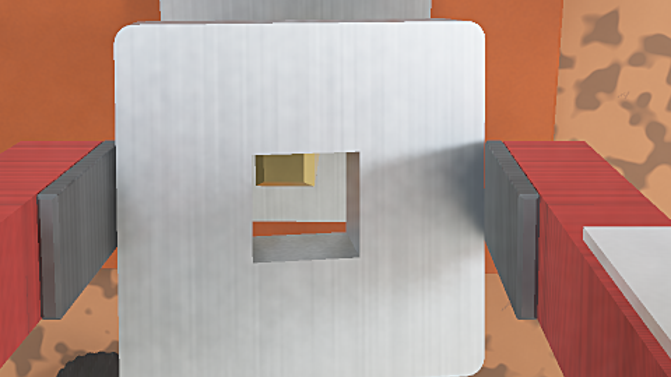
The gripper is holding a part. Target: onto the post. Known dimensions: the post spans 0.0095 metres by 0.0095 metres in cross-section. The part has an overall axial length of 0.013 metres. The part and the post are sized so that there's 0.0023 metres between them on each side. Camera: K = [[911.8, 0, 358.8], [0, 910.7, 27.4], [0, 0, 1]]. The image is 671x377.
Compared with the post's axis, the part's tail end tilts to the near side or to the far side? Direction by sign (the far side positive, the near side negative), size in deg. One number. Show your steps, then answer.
Leading end at [297, 186]
10 mm back along its center line: [304, 202]
If it were straight, that would be at [291, 220]
The difference has a component of 18.8 px to the near side
At about 6.61 px/mm, that's 18.8 / 6.61 = 2.8 mm
Its tail end leans asin(2.8 / 10) = 16° that way, so its leading end points to the far side
=> -16
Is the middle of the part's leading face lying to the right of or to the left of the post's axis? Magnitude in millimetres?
right, 2.7 mm
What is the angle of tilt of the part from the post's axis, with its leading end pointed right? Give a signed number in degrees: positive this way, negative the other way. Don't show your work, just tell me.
-7
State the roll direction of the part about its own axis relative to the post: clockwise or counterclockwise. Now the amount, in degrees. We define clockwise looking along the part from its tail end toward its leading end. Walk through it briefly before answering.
Across its leading end, its midline runs from [126, 192] to [459, 179]
Matched to the post, that would run from [126, 194] to [459, 178]
So it's rolled about 1° clockwise
=> clockwise, 1°
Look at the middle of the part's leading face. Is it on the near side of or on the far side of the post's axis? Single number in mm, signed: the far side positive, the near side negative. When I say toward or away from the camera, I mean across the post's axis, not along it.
-3.1
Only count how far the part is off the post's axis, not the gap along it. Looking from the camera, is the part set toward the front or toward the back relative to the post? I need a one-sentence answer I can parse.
It is set toward the front.
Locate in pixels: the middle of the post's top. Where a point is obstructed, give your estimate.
[283, 163]
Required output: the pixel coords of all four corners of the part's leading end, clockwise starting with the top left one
[123, 21], [459, 18], [459, 339], [129, 361]
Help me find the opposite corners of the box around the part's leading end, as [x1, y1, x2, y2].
[123, 18, 459, 361]
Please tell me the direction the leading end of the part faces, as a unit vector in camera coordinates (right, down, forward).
[-0.16, -0.04, 0.99]
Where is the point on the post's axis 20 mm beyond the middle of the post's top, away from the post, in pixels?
[269, 227]
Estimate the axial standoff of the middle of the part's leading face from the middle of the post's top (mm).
12.3 mm
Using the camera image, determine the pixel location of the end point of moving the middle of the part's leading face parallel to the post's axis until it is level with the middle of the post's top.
[304, 150]
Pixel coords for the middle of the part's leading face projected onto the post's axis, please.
[275, 200]
